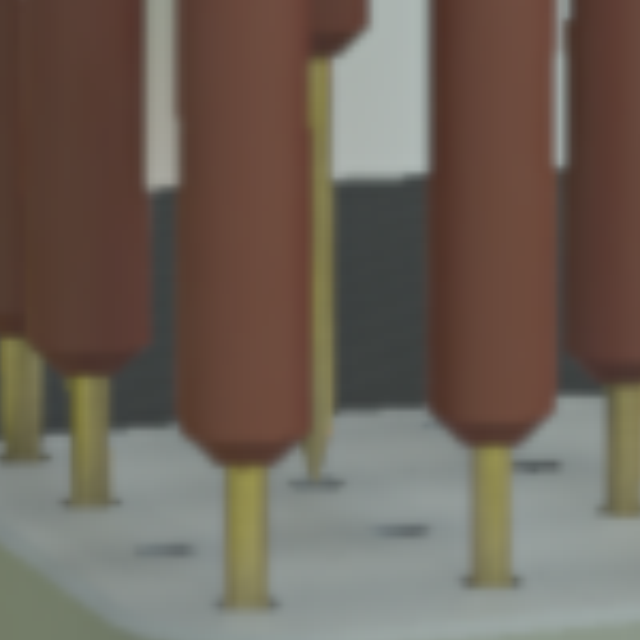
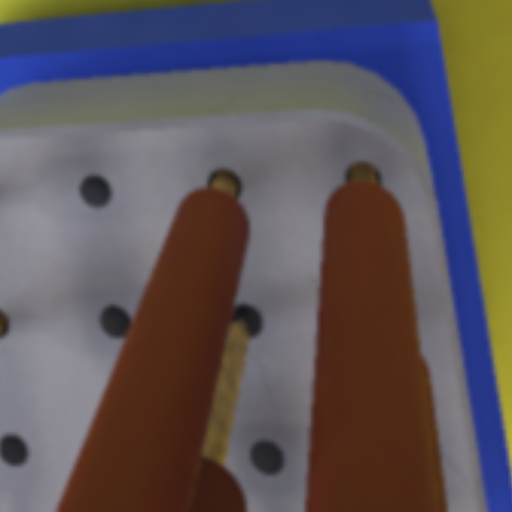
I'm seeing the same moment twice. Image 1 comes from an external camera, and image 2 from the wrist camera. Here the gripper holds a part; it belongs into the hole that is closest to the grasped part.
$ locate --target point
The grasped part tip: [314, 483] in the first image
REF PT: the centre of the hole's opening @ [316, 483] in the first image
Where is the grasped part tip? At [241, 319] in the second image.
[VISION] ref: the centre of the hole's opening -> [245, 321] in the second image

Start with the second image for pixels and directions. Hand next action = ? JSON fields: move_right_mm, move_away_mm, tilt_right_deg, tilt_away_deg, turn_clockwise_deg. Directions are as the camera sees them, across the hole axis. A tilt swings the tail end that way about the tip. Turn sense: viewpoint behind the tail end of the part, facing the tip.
{"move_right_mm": 0.5, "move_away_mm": 0.1, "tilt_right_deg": 1, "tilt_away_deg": 0, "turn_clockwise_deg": 0}
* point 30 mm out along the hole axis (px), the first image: [313, 25]
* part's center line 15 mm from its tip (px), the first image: [312, 255]
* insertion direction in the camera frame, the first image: [-0.01, 0.99, 0.17]
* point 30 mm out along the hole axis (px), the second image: [209, 506]
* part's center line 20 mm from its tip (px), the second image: [217, 429]
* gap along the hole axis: 0.2 mm
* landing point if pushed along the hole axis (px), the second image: [241, 318]
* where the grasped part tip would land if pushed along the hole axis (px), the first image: [314, 485]
